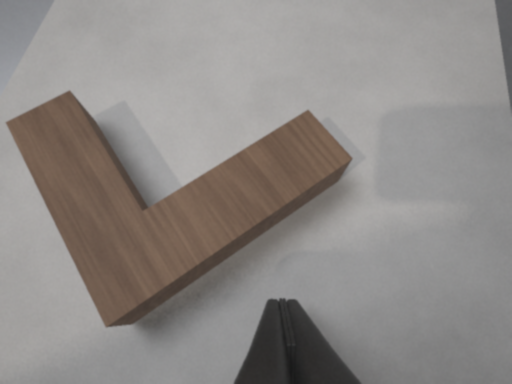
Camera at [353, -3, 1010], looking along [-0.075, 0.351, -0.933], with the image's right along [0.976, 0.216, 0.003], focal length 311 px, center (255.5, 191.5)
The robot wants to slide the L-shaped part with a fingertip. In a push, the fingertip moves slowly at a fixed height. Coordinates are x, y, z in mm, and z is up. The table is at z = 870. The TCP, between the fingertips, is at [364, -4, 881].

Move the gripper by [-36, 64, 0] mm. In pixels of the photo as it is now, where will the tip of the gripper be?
[231, 156]

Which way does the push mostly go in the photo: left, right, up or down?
up

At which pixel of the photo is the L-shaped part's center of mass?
[168, 198]

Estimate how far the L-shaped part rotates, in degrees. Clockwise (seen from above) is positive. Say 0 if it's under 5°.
-31

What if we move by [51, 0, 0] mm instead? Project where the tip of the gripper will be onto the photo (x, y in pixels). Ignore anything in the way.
[414, 351]

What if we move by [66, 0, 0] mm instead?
[456, 360]
